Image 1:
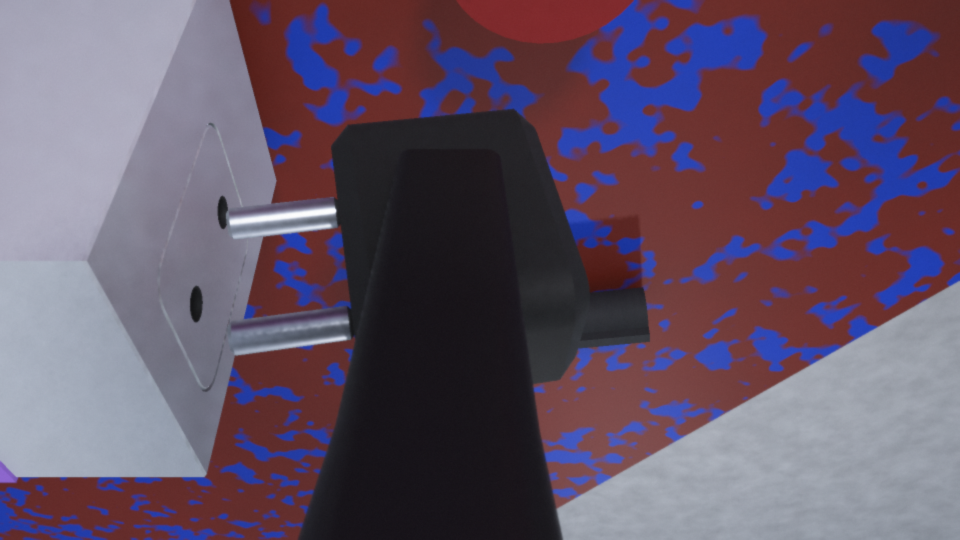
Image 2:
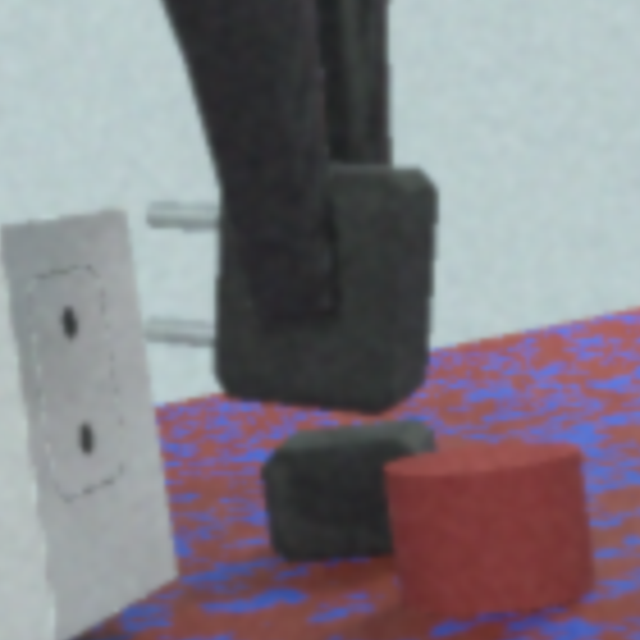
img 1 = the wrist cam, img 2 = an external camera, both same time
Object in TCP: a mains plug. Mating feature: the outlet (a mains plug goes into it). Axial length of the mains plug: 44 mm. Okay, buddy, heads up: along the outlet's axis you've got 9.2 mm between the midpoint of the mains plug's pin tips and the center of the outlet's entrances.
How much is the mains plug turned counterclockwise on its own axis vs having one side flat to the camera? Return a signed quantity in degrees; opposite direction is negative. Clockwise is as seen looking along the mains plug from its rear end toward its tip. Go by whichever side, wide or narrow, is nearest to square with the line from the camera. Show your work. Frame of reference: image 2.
Across its tip, its midline runs from [146, 341] to [150, 201]
Square to the camera, that would run from [141, 342] to [155, 201]
So it's rolled about 10° counterclockwise
Final answer: 10

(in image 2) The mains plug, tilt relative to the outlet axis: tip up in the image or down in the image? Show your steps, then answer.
Tip at [148, 271]
30 mm back along its center line: [327, 286]
If it were straight, that would be at [328, 247]
The difference has a component of 38.5 px down in the image
At about 6.42 px/mm, that's 38.5 / 6.42 = 6.0 mm
Its rear end leans asin(6.0 / 30) = 12° that way, so its tip points up in the image
Final answer: up

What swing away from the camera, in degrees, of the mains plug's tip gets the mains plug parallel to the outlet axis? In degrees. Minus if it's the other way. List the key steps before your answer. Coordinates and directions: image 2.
If it were straight, the mains plug would be seen about 67° from end-on
It's seen about 66° from end-on
Its rear end leans 67 - 66 = 1° closer to the camera, so its tip points farther from the camera
Final answer: -1

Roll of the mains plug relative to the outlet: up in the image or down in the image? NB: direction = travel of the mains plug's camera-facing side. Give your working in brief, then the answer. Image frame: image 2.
Across its tip, its midline runs from [146, 341] to [150, 201]
Matched to the outlet, that would run from [145, 341] to [152, 201]
So it's rolled about 3° down in the image
Final answer: down

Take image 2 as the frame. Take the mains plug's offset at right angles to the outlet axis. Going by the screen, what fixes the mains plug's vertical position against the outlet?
Bring it lower

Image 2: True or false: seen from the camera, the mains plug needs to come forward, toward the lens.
True

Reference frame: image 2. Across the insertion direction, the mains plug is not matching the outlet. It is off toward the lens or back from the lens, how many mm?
Back from the lens, 12.1 mm.
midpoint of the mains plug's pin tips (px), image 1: [229, 278]
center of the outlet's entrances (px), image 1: [210, 256]
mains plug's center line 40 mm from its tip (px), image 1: [525, 242]
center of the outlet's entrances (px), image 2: [78, 381]
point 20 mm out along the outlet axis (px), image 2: [195, 368]
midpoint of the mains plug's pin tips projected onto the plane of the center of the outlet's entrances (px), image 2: [97, 278]
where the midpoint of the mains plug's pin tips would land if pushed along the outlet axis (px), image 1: [159, 278]

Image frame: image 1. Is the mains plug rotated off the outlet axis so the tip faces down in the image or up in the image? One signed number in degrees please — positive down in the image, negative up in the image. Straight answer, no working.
7

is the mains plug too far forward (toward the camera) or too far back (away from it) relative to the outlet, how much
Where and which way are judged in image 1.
too far forward, 20.0 mm

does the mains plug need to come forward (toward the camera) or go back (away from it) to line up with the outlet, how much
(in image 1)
back, 20.0 mm
